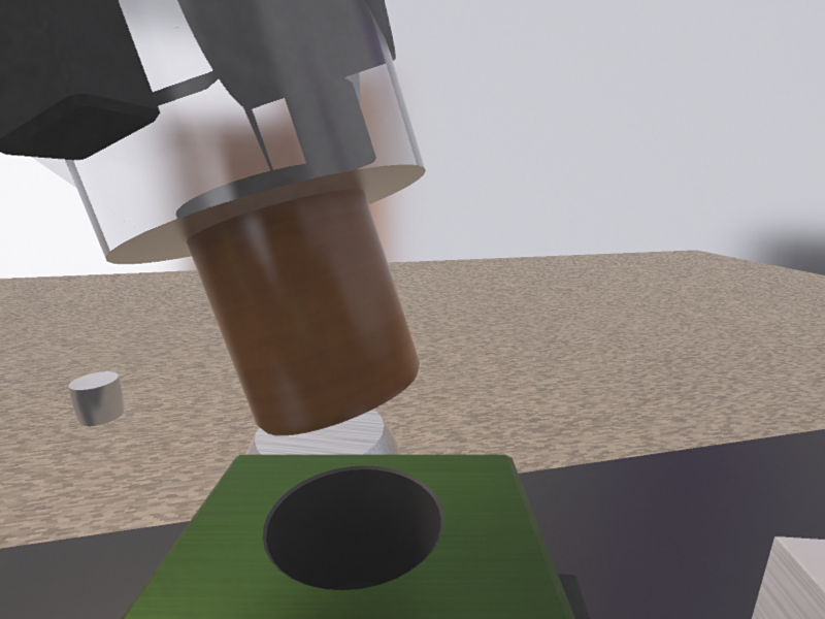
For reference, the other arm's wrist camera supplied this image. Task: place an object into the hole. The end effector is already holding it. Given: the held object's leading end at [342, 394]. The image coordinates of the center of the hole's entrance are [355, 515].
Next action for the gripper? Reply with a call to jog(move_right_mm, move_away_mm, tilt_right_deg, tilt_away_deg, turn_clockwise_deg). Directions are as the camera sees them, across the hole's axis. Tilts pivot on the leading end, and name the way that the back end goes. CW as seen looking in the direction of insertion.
jog(1.2, 2.4, 17, -7, 0)
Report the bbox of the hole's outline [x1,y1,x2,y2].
[266, 467, 440, 586]
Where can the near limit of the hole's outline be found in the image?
[359, 586]
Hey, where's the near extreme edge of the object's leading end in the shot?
[338, 423]
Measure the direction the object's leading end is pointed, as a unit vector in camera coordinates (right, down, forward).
[0.30, 0.94, 0.13]
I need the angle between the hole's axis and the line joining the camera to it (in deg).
52 deg
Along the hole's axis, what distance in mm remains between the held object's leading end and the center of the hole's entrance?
18.8 mm
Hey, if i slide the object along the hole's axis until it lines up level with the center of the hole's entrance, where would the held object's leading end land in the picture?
[347, 529]
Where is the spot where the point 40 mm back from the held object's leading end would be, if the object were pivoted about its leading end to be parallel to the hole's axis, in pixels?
[328, 28]
